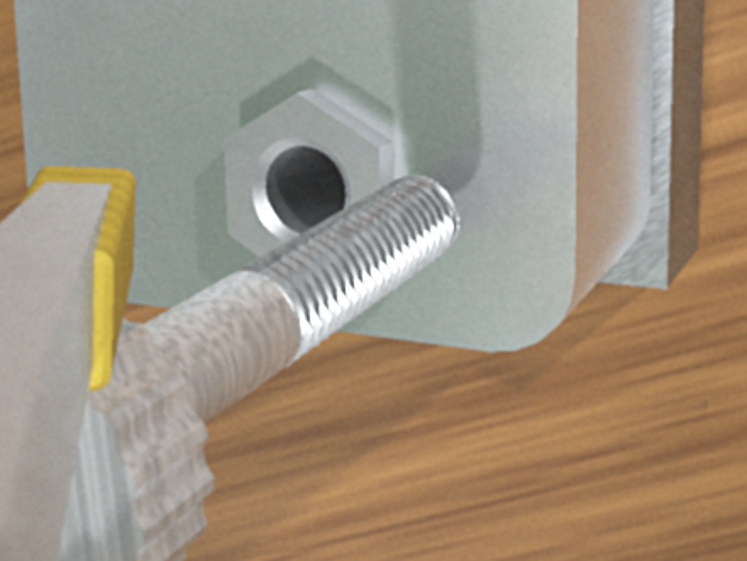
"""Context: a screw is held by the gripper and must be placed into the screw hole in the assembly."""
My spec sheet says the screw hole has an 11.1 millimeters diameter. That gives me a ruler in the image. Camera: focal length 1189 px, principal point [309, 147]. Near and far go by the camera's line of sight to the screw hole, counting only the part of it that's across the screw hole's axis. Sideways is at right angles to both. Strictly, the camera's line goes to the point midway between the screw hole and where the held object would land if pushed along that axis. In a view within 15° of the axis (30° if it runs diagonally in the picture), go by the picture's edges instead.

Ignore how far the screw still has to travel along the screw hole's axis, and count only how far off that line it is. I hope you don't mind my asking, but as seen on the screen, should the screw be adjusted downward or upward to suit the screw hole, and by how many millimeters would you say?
Upward, 8.7 mm

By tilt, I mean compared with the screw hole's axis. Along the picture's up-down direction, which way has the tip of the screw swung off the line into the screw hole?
Upward

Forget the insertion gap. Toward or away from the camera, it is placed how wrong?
Too much toward the camera

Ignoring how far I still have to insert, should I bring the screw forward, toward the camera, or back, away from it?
I should bring it back.

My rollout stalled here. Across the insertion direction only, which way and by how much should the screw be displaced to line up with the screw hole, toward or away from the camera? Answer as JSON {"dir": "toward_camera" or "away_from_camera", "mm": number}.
{"dir": "away_from_camera", "mm": 14.1}

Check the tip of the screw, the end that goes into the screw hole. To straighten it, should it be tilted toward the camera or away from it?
Away from it

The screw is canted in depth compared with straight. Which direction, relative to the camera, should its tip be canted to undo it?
Away from the camera
